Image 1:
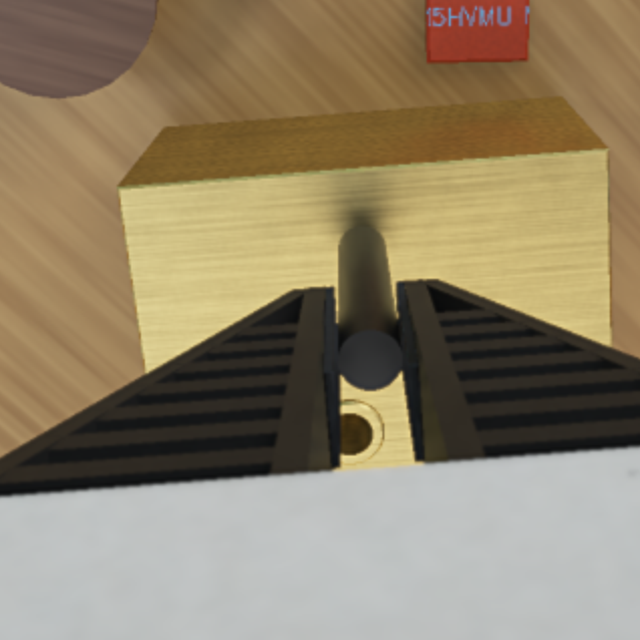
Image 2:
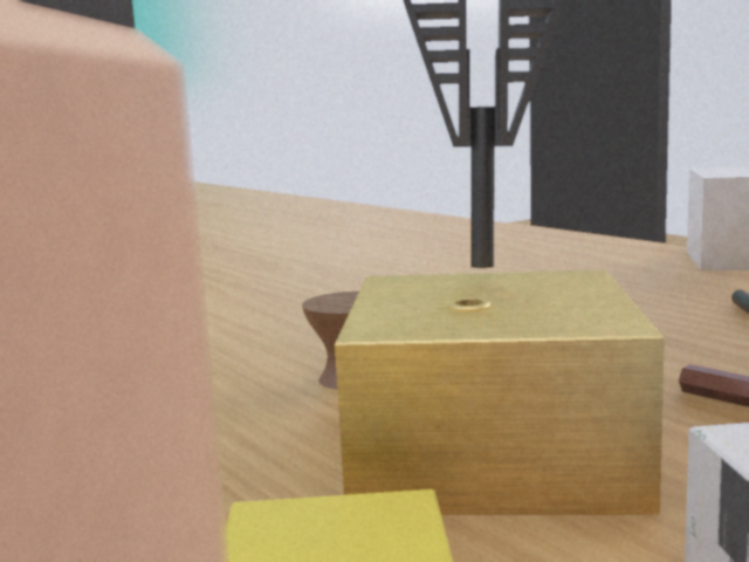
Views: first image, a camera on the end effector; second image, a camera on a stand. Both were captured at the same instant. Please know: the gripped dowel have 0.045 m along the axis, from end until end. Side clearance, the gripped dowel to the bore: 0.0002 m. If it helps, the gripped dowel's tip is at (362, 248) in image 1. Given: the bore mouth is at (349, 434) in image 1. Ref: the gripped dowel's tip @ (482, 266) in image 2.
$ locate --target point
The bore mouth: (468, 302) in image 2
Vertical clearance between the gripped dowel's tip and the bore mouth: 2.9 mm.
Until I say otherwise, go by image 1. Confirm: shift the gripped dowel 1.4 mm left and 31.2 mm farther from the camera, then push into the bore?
No. Swing the gripped dowel's back end 3° farther from the camera, pivoting on its leading end. Then make that move, and slide it straight in.
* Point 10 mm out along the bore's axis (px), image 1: (348, 466)
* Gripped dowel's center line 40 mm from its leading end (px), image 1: (369, 344)
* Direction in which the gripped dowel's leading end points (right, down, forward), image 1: [-0.04, -0.24, 0.97]
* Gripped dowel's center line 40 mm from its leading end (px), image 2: (482, 125)
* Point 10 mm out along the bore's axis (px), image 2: (468, 263)
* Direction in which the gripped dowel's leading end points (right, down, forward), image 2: [0.02, 0.99, 0.16]
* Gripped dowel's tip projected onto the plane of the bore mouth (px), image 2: (482, 276)
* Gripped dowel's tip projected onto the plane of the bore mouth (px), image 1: (362, 242)
